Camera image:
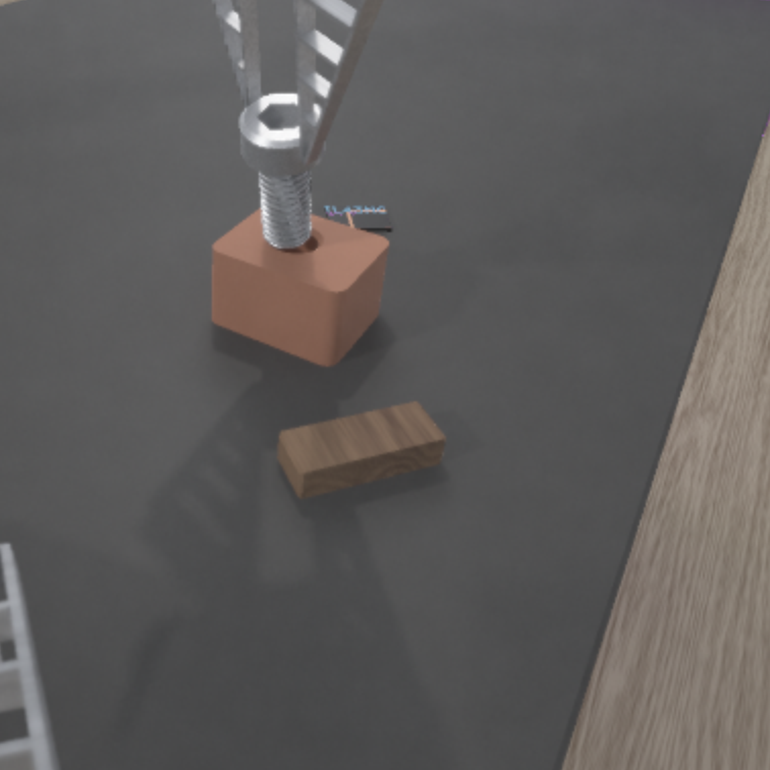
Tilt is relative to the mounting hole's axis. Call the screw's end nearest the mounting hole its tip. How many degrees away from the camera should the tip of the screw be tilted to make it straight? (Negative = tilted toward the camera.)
-16°
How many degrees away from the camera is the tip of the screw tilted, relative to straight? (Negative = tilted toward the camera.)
16°
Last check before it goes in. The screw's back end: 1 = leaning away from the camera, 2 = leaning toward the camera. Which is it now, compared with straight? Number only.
2
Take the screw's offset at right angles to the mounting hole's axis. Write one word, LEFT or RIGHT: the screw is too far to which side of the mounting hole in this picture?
LEFT
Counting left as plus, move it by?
-3 mm
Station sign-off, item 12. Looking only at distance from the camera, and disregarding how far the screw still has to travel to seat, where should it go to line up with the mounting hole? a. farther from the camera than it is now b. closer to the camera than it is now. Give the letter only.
a
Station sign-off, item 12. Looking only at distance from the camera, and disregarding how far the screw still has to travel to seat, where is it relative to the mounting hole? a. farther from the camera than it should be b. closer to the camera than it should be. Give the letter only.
b
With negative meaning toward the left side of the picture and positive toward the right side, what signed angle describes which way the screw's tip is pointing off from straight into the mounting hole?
+5°
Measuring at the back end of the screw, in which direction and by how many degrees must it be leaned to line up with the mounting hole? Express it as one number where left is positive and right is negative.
-5°
